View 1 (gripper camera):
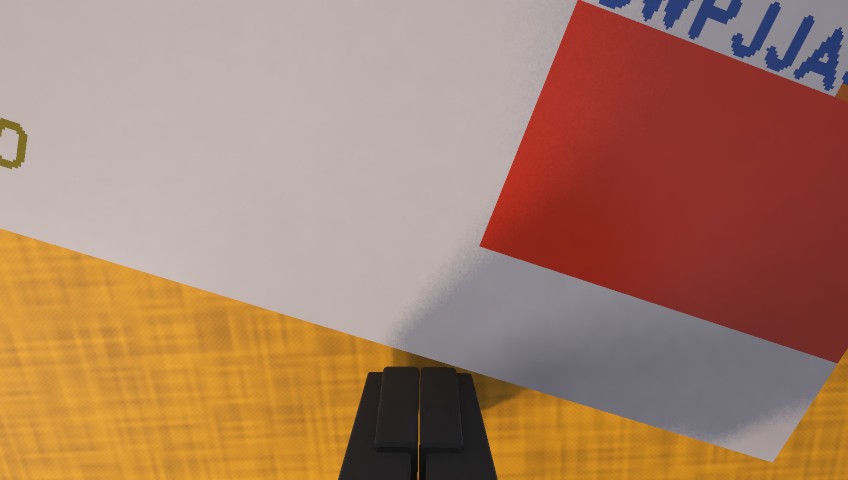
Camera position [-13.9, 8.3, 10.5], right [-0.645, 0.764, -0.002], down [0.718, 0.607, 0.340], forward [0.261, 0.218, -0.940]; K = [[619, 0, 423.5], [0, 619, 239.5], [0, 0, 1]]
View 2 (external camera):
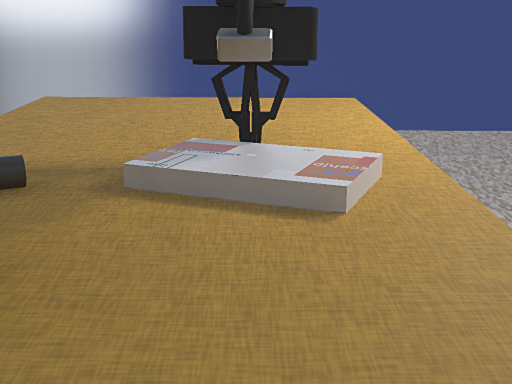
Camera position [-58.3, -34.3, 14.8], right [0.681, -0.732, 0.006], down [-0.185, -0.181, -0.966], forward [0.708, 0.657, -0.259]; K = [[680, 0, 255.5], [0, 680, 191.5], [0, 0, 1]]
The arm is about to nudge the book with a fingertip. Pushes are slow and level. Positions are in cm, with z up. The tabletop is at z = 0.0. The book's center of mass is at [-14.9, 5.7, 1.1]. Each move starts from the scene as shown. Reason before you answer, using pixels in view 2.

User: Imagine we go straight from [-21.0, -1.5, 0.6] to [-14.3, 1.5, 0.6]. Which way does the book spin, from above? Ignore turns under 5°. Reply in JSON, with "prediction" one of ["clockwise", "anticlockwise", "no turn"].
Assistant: Center of mass: [258, 170]
Path: [273, 204] to [299, 182]
Looking along the push, its line passes 4.1 cm right of the center of mass.
Pushing on the right turns it counterclockwise.
Answer: {"prediction": "anticlockwise"}

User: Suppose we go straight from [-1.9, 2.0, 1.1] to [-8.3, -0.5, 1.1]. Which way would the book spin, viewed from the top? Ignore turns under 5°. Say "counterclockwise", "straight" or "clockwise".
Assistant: Center of mass: [258, 170]
Path: [374, 154] to [358, 169]
Looking along the push, its line passes 8.1 cm left of the center of mass.
Pushing on the left turns it clockwise.
Answer: clockwise

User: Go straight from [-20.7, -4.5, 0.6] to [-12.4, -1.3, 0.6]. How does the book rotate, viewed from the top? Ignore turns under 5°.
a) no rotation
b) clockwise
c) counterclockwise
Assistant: Center of mass: [258, 170]
Path: [306, 211] to [338, 183]
Looking along the push, its line passes 7.4 cm right of the center of mass.
Pushing on the right turns it counterclockwise.
Answer: c

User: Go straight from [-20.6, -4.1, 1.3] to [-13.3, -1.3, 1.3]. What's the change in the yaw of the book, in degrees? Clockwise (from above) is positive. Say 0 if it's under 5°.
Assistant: Center of mass: [258, 170]
Path: [303, 200] to [332, 177]
Looking along the push, its line passes 7.1 cm right of the center of mass.
Pushing on the right turns it counterclockwise.
Answer: -25
